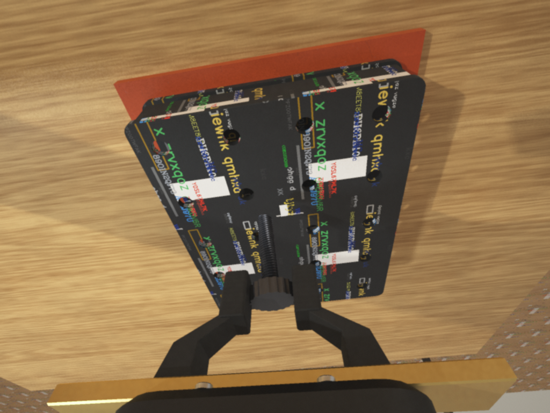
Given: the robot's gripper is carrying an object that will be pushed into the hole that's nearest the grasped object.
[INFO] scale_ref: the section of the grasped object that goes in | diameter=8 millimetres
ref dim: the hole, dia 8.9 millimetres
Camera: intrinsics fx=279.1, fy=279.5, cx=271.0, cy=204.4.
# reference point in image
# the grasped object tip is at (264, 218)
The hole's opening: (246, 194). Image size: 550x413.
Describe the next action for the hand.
Tilt the object's back end 3.5° to the left and 6.4° nearer to the camera, pivoting on its leading end. Shift the object 10.3 mm to the left and 1.5 mm nearer to the camera. Then push it straight in.
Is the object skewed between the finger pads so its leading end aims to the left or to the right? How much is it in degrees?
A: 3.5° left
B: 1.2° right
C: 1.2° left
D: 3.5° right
A
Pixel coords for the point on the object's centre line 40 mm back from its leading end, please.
(271, 289)
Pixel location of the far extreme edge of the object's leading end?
(264, 222)
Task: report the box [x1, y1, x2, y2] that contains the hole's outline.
[238, 188, 254, 200]
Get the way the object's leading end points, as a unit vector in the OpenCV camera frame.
[-0.09, -0.73, 0.67]
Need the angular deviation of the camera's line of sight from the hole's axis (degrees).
38.8°
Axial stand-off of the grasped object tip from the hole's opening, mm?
18.0 mm
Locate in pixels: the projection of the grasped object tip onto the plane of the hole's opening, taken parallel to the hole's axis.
(264, 196)
